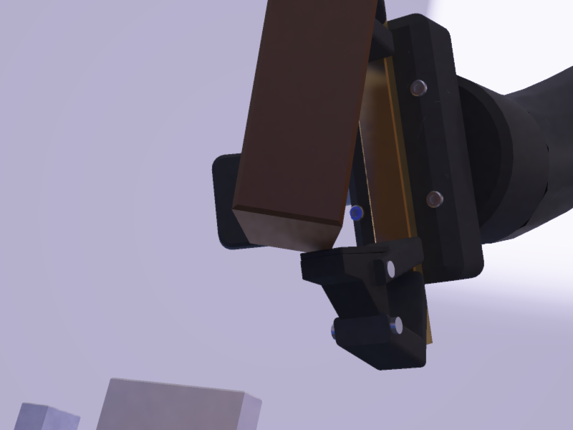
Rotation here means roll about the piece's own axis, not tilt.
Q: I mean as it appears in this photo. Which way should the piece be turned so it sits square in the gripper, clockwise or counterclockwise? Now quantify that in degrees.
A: counterclockwise, 16.5°
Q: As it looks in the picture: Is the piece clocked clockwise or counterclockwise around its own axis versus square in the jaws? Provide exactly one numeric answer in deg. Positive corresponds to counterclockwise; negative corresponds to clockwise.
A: -16.5
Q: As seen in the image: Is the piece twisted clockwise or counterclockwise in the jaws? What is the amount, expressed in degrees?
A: clockwise, 16.5°
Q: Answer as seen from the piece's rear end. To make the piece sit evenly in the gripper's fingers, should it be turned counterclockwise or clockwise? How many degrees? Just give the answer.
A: clockwise, 16.5°
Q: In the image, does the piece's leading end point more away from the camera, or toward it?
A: toward
